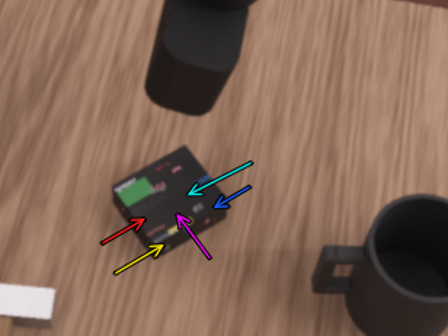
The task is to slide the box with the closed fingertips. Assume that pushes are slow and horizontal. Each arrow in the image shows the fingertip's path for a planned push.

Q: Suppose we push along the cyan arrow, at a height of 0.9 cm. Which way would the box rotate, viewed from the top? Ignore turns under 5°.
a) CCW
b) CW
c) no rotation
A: c
